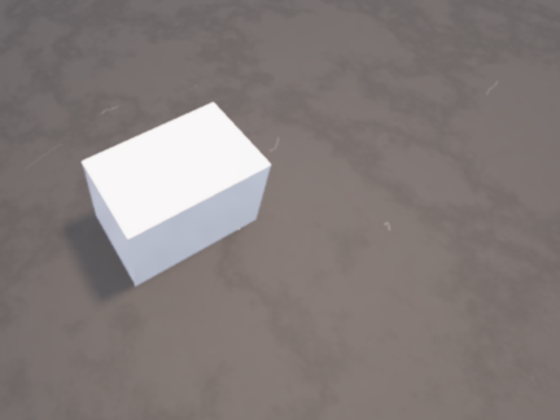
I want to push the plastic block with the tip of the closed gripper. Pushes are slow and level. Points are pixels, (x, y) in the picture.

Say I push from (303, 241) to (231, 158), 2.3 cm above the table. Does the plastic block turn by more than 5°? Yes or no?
Yes
